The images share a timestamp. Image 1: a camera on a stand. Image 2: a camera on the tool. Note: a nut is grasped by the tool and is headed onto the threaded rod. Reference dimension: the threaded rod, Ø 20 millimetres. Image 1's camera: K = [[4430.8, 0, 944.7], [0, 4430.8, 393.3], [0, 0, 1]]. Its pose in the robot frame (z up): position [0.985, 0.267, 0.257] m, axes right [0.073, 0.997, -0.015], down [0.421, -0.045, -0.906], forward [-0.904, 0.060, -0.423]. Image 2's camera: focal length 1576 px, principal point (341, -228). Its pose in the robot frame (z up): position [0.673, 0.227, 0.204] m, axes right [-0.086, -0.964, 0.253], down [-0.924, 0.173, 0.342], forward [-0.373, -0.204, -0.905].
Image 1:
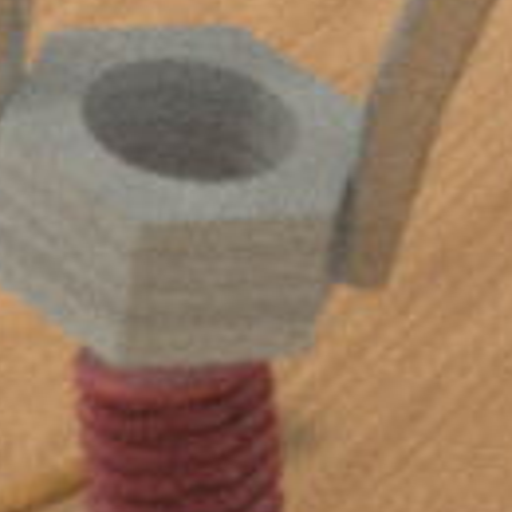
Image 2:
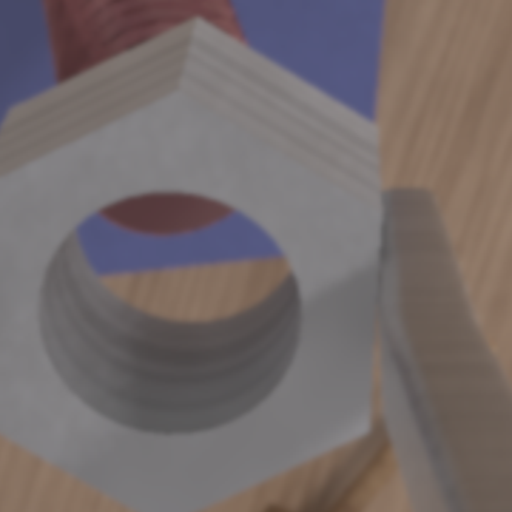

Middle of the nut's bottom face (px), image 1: (166, 264)
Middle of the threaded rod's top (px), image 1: (170, 349)
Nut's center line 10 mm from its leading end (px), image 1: (180, 180)
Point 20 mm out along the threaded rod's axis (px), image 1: (151, 158)
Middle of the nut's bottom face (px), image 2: (190, 214)
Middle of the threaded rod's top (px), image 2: (177, 152)
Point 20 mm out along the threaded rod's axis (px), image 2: (216, 289)
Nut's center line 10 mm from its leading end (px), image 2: (179, 270)
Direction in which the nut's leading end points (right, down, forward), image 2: [0.00, -0.18, 0.98]
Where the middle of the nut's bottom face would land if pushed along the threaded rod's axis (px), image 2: (175, 159)
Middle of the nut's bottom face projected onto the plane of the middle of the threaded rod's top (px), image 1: (174, 345)
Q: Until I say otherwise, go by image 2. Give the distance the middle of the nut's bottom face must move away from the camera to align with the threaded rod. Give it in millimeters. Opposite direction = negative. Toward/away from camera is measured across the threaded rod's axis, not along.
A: -0.7
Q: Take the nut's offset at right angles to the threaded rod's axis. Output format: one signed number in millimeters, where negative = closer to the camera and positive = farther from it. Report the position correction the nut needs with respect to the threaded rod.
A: -0.7
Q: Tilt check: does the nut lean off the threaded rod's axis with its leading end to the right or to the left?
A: Right
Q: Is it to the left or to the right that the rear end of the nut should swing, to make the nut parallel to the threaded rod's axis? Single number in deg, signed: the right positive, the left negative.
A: 12
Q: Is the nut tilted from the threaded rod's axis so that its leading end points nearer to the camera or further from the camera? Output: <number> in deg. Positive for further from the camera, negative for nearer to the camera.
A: 13
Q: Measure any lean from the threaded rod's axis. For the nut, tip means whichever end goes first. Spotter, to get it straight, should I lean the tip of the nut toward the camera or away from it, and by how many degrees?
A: Toward the camera, 13°
